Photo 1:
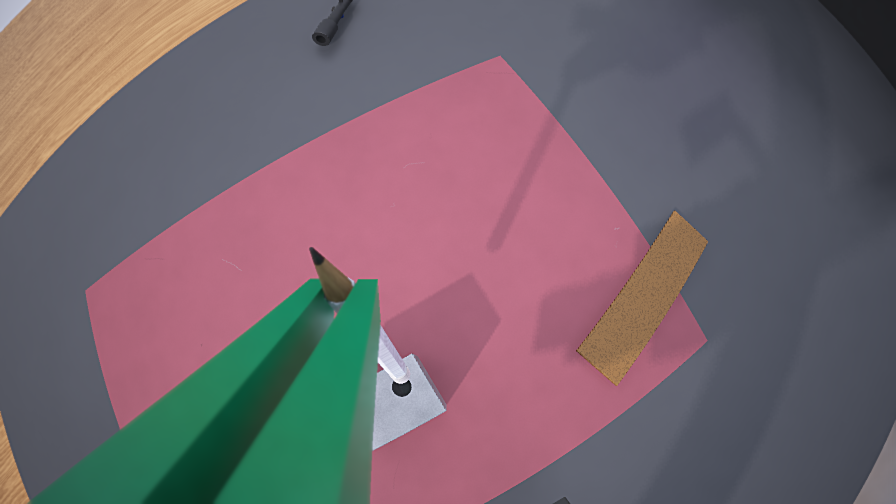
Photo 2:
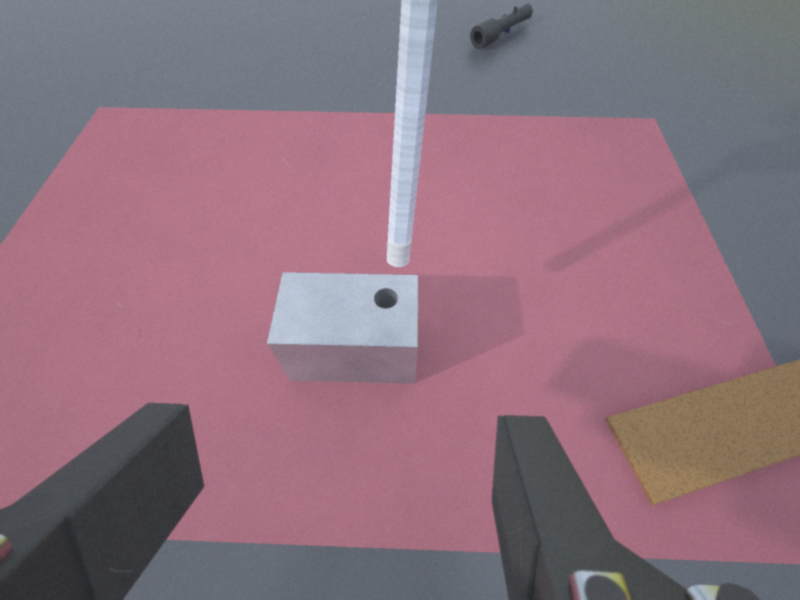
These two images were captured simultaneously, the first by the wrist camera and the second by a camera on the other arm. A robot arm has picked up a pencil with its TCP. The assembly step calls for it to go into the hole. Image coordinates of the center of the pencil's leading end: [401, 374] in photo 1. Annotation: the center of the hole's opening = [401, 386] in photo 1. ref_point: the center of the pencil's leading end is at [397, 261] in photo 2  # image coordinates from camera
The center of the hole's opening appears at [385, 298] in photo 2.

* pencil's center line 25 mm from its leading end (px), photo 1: [392, 362]
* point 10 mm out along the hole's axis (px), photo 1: [399, 387]
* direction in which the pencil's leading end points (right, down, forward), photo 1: [0.06, 0.50, 0.86]
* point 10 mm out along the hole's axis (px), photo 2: [385, 286]
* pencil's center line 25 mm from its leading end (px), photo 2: [402, 211]
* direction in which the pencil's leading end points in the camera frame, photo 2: [-0.07, 0.70, 0.71]
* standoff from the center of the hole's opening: 21.9 mm
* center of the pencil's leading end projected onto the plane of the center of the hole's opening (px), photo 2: [398, 289]
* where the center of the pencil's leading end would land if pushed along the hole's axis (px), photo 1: [405, 374]

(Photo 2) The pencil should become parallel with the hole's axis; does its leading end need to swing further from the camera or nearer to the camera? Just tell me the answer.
further

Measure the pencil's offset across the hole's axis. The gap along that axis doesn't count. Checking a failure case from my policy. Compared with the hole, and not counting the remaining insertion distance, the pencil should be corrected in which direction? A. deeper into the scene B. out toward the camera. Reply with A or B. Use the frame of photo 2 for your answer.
B

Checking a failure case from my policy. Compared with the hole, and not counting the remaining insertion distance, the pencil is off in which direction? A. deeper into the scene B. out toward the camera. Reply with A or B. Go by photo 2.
A

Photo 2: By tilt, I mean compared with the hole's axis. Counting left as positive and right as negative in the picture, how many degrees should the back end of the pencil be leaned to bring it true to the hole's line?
4°

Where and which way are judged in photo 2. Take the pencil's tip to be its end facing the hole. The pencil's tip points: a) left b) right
a

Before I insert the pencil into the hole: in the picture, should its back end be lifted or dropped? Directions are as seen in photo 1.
Dropped
